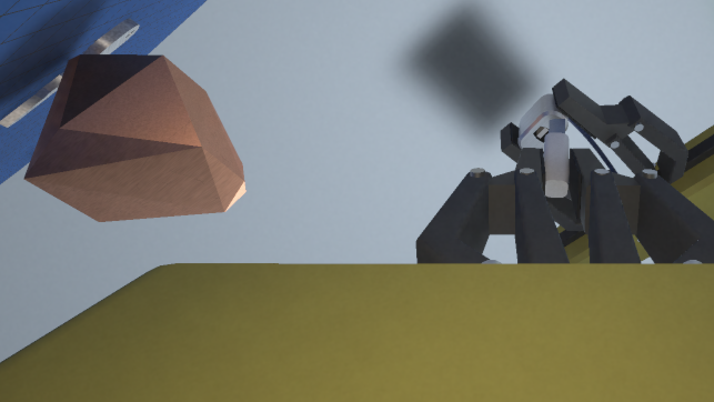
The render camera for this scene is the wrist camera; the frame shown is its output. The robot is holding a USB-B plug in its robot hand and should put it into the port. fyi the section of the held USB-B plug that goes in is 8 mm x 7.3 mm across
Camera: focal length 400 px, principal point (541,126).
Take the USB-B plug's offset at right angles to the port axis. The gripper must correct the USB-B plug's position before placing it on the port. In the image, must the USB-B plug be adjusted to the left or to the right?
To the left
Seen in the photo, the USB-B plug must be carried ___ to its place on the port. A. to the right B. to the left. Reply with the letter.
B
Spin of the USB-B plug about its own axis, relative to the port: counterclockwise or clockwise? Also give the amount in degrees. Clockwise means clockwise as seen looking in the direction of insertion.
Counterclockwise, 38°
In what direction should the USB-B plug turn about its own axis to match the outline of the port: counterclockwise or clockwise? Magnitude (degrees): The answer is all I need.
Clockwise, 38°
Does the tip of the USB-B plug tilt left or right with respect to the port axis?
Right
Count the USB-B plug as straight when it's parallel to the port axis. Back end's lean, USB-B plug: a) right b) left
b
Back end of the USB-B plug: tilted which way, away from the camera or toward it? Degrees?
Away from the camera, 3°
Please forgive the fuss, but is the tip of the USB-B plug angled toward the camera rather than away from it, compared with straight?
Yes
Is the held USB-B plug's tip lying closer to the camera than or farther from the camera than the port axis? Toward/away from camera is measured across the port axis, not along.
Closer
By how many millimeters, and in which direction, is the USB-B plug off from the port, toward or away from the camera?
8.2 mm toward the camera
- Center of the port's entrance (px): (542,133)
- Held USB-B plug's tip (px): (556,125)
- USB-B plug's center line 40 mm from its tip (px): (555,187)
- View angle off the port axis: 35°
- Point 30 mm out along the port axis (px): (543,174)
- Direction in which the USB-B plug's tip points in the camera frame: [0.04, -0.61, 0.79]
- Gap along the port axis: 5.0 mm
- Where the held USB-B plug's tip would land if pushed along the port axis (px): (556,119)
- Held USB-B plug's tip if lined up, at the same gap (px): (542,139)
